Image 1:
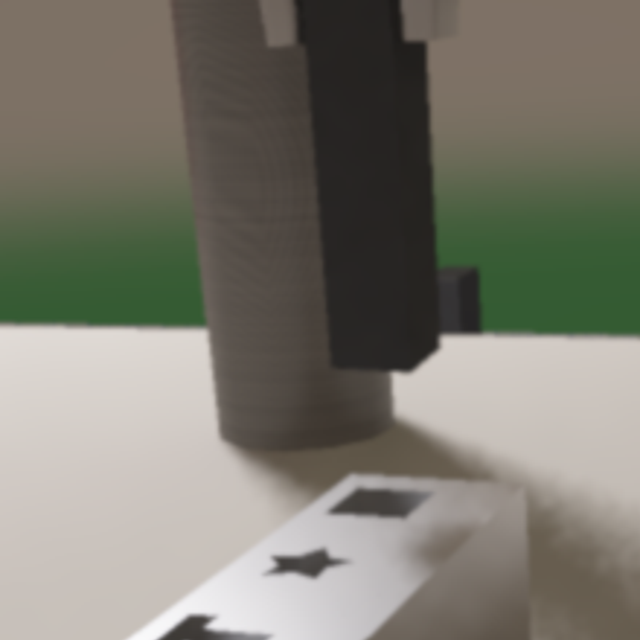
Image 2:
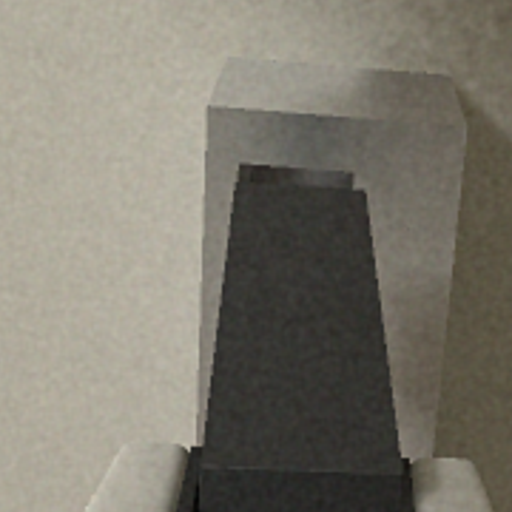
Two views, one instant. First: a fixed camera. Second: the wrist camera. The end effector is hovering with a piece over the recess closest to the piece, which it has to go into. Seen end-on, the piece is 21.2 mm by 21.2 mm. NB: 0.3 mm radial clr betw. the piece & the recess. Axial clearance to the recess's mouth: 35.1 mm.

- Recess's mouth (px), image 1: [380, 502]
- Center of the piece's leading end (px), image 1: [386, 358]
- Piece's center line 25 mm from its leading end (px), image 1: [380, 257]
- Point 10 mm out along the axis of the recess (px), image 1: [377, 464]
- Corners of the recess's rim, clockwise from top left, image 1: [323, 513], [357, 487], [436, 491], [405, 518]
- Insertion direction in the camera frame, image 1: [0.05, 0.92, 0.40]
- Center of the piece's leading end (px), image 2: [297, 245]
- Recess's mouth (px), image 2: [293, 222]
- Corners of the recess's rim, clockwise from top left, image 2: [238, 163], [354, 172], [346, 279], [233, 272]
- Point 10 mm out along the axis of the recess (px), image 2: [291, 239]
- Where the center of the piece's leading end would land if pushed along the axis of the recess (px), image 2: [303, 186]
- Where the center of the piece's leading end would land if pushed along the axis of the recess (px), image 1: [396, 494]
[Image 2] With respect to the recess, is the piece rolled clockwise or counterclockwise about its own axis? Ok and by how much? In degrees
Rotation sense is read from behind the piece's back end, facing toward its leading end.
0°
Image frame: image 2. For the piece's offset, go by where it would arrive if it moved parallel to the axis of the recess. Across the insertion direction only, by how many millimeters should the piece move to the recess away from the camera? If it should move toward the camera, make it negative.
+7 mm
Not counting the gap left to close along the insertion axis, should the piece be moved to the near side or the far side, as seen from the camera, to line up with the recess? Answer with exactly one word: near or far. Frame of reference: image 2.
far
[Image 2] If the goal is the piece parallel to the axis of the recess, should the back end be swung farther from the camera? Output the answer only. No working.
No
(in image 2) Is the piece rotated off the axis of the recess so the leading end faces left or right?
Left
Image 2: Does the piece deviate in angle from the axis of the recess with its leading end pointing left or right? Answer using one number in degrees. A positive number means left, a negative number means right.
2
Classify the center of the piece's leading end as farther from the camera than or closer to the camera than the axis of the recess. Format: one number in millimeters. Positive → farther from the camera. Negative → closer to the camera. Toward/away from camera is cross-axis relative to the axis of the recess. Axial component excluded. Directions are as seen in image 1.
6
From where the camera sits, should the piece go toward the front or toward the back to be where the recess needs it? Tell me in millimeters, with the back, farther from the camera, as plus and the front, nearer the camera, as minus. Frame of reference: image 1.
-6 mm
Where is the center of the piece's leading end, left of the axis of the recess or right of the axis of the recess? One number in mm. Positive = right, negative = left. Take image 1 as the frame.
4
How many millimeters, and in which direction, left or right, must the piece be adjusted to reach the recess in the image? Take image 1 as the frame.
4 mm, left
